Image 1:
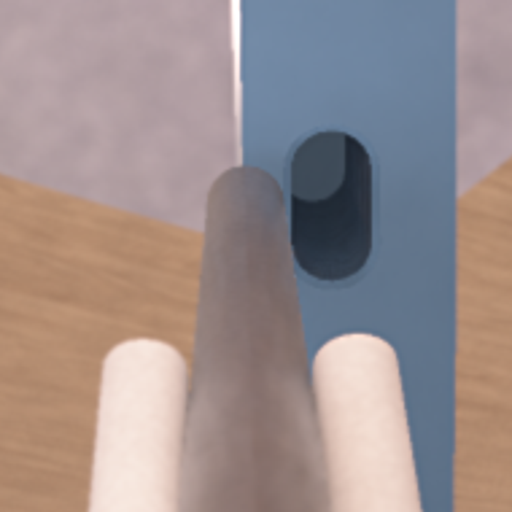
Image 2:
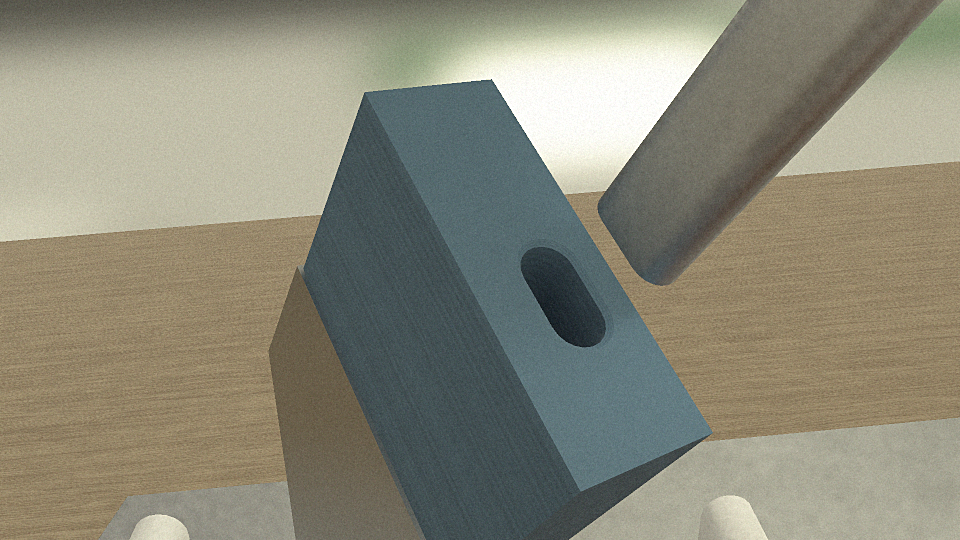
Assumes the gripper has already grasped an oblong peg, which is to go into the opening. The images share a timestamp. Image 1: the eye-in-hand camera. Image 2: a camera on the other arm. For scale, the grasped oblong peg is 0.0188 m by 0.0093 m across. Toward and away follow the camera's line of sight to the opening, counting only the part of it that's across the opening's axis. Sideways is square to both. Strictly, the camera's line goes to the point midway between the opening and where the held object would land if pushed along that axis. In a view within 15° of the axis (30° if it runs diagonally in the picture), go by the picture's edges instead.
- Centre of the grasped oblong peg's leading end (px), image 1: (246, 241)
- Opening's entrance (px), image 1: (332, 208)
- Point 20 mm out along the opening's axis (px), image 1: (343, 247)
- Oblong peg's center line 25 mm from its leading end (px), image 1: (248, 300)
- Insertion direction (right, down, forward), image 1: [-0.04, -0.05, 1.00]
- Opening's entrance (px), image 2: (565, 292)
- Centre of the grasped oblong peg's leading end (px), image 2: (637, 238)
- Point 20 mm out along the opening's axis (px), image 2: (623, 219)
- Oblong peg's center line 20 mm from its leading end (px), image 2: (704, 158)
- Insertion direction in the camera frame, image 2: [-0.35, 0.55, 0.76]
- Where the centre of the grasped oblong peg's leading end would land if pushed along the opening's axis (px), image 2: (610, 270)
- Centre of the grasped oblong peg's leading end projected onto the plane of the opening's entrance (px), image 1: (246, 222)

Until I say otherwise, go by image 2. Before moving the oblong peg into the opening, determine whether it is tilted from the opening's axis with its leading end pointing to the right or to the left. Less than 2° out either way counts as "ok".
ok

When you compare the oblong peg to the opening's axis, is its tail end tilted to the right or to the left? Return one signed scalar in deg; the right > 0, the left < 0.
0

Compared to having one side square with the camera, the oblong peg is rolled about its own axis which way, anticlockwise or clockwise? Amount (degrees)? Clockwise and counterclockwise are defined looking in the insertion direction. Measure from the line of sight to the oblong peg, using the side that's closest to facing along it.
26° clockwise

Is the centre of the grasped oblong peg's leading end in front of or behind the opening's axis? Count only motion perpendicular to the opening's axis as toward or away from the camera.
Behind

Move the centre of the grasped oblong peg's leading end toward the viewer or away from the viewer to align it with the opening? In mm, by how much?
10.6 mm toward
